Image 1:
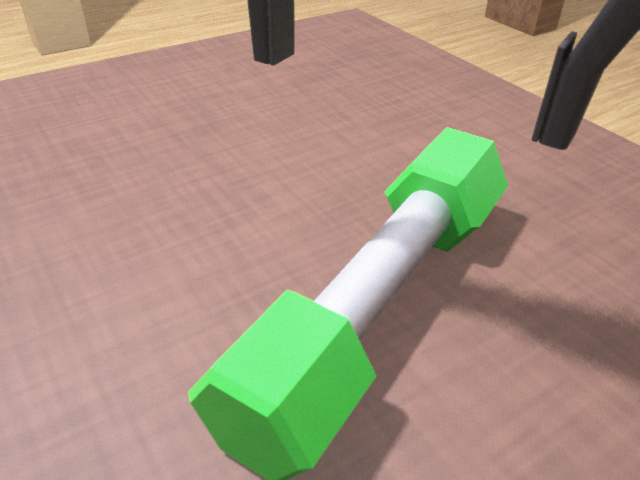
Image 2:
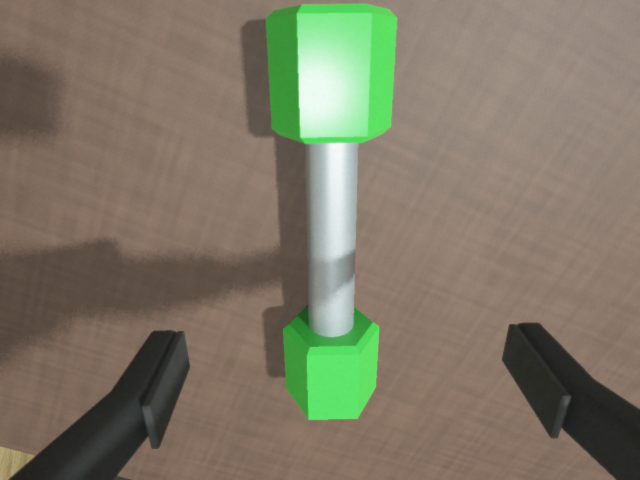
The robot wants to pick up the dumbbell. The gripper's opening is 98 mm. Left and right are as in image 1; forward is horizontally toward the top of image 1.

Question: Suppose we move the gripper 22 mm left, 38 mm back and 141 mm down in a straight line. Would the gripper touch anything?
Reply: Yes.
